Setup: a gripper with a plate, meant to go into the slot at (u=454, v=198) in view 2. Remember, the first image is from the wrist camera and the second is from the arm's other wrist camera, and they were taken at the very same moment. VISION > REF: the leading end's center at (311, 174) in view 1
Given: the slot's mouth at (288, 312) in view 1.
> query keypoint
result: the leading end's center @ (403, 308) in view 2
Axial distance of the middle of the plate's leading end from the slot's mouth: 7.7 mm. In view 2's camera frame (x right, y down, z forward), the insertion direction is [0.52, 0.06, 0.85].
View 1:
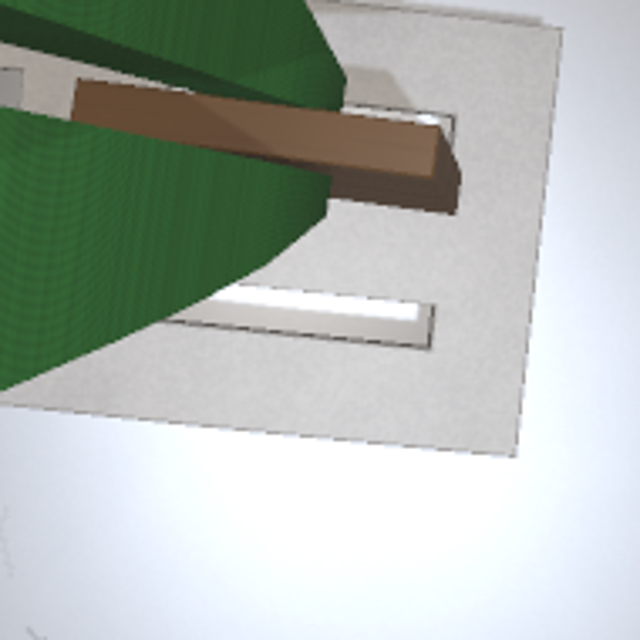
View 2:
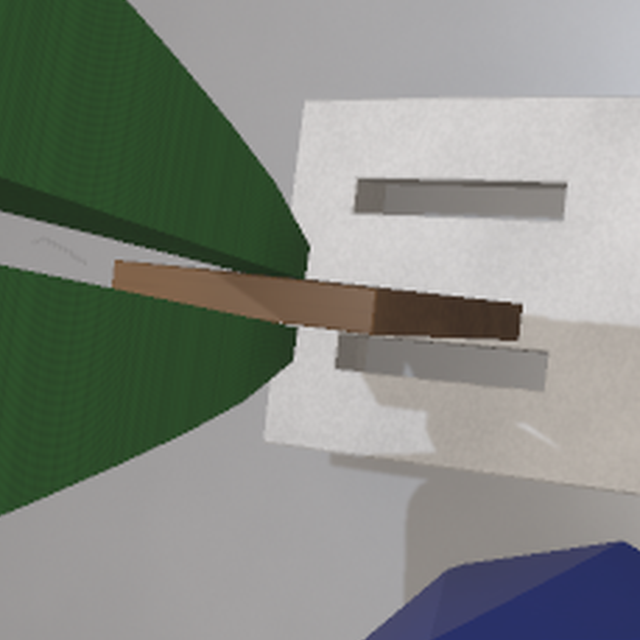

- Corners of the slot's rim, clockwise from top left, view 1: (147, 275), (435, 306), (430, 349), (142, 319)
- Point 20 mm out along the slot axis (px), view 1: (287, 325)
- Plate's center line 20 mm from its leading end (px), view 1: (285, 153)
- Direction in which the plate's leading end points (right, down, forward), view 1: [0.02, 0.04, 1.00]
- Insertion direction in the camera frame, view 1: [-0.12, -0.04, 0.99]
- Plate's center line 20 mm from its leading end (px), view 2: (329, 302)
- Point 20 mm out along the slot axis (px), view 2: (368, 169)
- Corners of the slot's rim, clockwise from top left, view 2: (356, 178), (566, 182), (561, 220), (352, 213)
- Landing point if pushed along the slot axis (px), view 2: (435, 314)
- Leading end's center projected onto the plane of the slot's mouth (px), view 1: (311, 175)

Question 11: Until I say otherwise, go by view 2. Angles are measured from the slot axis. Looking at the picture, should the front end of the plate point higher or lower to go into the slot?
lower

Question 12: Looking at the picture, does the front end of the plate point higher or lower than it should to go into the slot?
higher

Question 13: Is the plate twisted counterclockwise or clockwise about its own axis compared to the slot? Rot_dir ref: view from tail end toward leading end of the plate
Clockwise

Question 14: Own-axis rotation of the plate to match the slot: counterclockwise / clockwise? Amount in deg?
2.1 degrees counterclockwise

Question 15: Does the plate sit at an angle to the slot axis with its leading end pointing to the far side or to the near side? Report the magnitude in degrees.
8.9 degrees to the far side

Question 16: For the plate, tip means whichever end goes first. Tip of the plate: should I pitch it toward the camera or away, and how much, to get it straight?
Toward, 8.9°

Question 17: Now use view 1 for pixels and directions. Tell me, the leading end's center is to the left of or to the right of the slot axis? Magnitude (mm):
3 mm right

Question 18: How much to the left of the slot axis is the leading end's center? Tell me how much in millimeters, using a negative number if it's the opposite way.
-3
